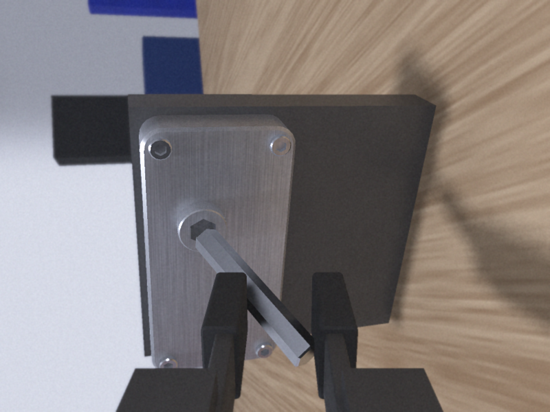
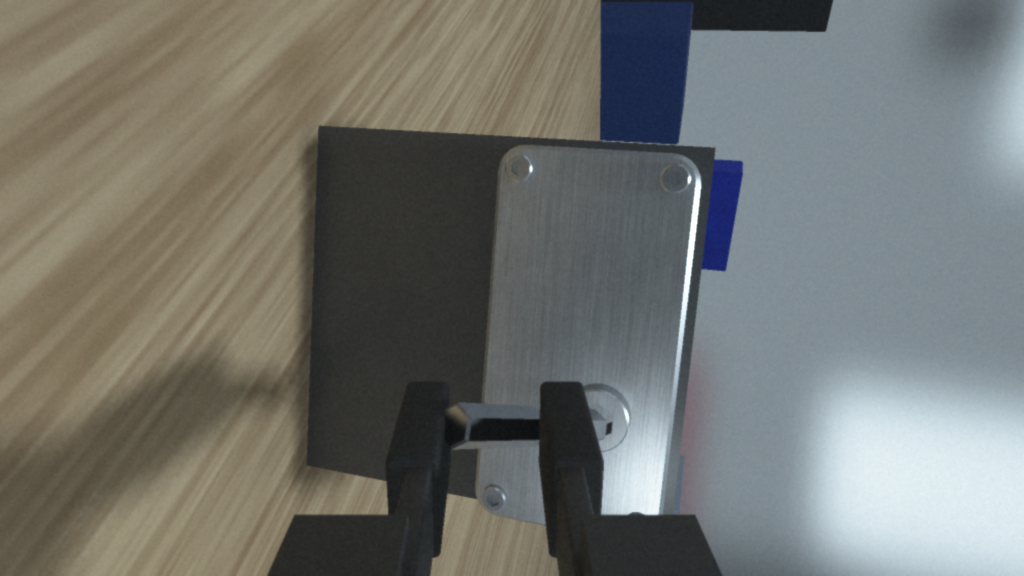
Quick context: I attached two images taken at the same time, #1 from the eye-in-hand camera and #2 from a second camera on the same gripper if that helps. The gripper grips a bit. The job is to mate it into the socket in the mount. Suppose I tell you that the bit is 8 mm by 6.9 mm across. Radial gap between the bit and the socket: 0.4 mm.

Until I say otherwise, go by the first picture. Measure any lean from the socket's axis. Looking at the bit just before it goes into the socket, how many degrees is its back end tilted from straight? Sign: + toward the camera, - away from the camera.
-20°

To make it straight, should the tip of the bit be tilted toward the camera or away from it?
The tip should be tilted 20° away from the camera.

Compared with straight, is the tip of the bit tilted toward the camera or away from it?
The tip is tilted 20° toward the camera.

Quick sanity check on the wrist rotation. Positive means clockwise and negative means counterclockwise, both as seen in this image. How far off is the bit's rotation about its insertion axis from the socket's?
-3°

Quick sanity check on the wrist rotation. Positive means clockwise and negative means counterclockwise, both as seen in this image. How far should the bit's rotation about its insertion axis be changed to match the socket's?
3°

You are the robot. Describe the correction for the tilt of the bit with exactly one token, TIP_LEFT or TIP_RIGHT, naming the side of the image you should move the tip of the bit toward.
TIP_RIGHT
